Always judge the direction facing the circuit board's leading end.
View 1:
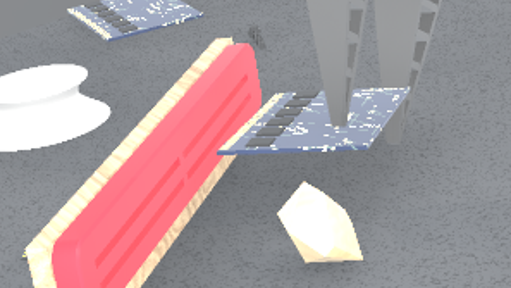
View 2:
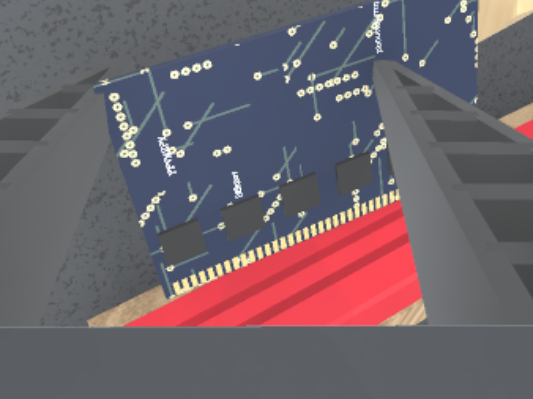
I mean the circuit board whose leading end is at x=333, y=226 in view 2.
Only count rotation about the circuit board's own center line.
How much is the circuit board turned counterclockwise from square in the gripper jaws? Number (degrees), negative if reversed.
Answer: -22.7
